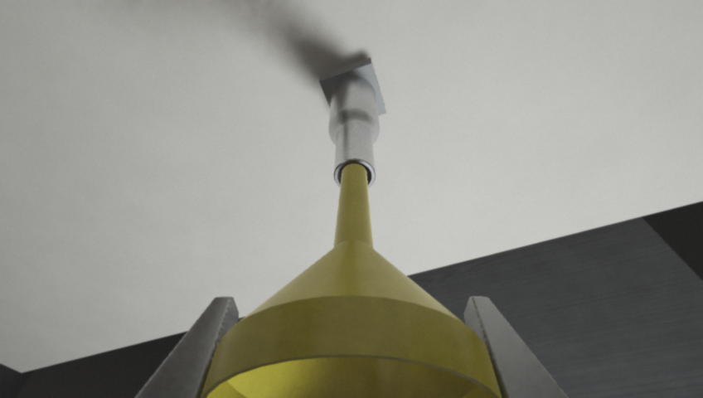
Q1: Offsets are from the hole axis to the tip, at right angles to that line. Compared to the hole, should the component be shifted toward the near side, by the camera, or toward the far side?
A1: Toward the far side, 4.3 mm.
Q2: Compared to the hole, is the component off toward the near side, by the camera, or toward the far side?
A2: Toward the near side, 4.3 mm.
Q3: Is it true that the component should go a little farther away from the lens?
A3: Yes
